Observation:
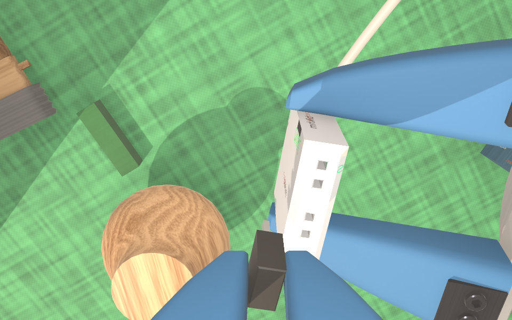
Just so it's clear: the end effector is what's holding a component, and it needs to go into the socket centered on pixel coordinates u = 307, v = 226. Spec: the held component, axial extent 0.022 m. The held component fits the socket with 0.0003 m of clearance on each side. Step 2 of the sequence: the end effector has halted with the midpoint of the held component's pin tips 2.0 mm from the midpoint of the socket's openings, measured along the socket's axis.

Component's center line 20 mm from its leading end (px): (266, 284)
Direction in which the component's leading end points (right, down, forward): [-0.02, -0.43, 0.90]
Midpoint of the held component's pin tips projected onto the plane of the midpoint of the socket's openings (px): (263, 227)

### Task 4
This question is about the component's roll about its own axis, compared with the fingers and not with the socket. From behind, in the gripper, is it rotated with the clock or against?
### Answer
with

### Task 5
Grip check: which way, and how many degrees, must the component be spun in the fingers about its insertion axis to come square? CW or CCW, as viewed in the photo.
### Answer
CCW 12°

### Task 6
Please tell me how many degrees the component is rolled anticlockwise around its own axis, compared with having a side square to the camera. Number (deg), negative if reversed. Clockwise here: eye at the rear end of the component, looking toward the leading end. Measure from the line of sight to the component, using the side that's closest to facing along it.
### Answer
-14

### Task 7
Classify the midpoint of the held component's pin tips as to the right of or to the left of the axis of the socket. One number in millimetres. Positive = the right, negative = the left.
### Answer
-11.3

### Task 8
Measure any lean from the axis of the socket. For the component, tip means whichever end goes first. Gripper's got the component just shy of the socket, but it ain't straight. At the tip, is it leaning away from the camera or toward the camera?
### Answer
Toward
